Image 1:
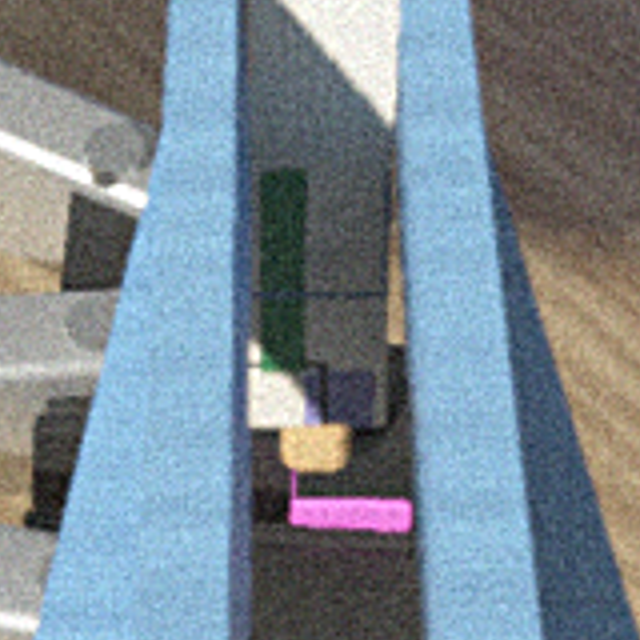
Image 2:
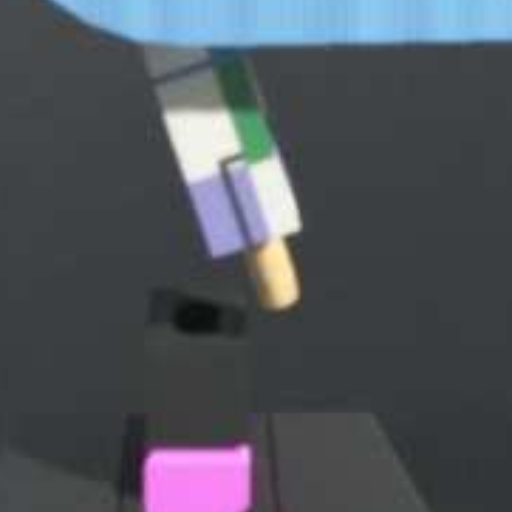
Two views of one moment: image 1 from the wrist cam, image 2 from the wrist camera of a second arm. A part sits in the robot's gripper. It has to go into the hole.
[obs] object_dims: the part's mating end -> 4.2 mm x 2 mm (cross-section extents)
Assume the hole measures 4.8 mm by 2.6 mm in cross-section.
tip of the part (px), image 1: (316,458)
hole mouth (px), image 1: (356,416)
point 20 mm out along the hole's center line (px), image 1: (371,234)
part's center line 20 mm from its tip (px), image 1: (319,191)
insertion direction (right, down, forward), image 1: [-0.03, 0.74, 0.67]
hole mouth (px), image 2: (197,315)
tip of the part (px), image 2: (278,291)
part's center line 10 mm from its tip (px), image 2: (221,122)
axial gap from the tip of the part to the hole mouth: 2 mm
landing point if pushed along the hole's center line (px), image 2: (278,336)
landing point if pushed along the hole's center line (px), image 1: (314,478)
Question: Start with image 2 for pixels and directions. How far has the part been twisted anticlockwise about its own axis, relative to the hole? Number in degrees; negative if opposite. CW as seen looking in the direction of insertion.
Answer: 1
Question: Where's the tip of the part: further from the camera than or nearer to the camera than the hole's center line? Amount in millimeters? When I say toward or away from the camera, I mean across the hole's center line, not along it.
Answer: nearer, 3 mm
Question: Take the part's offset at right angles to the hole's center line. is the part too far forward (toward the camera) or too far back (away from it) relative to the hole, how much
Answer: too far forward, 3 mm
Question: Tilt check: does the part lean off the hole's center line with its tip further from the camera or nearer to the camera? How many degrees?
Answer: further, 2 degrees
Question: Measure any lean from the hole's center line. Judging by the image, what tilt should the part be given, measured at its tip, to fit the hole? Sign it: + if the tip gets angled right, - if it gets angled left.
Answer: -18°
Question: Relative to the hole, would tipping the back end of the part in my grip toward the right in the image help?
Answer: Yes
